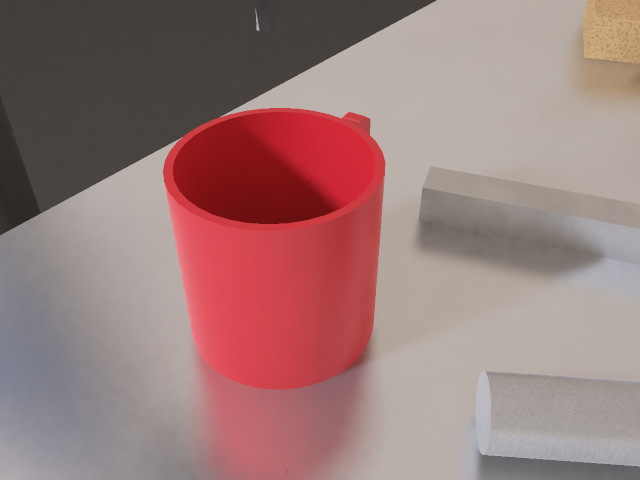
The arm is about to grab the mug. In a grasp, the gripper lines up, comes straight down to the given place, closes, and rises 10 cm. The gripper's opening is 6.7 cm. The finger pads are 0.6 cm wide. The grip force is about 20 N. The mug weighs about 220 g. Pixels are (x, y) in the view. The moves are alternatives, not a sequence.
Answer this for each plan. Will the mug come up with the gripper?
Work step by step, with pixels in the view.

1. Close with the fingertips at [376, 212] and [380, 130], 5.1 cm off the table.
Way in: a finger hits the mug at [378, 148].
Answer: No.

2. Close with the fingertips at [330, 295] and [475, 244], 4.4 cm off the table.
Way in: a finger hits the mug at [329, 213].
Answer: No.

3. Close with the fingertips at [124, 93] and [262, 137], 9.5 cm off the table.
Way in: clear.
Between the pads: nothing. They close 1.1 cm short of it.
Answer: No.

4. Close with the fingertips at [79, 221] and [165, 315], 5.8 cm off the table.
Way in: clear.
Between the pads: nothing. They close 1.8 cm to the side of it.
Answer: No.
